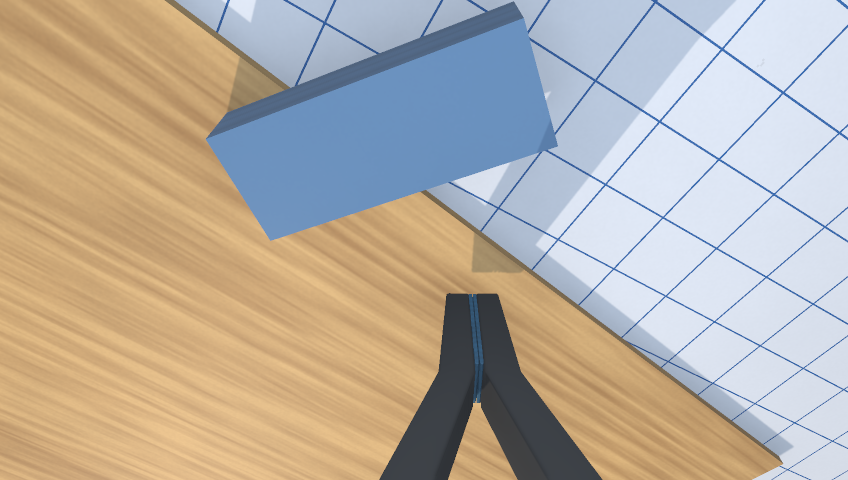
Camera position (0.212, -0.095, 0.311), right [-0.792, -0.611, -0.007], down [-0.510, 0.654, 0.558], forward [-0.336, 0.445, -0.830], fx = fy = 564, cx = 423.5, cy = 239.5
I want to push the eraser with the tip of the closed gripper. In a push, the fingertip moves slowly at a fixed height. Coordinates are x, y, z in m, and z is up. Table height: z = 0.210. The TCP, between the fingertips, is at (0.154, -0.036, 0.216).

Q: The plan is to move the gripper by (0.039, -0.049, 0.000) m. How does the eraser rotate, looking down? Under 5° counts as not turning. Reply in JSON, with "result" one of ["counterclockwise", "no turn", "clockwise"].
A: {"result": "counterclockwise"}
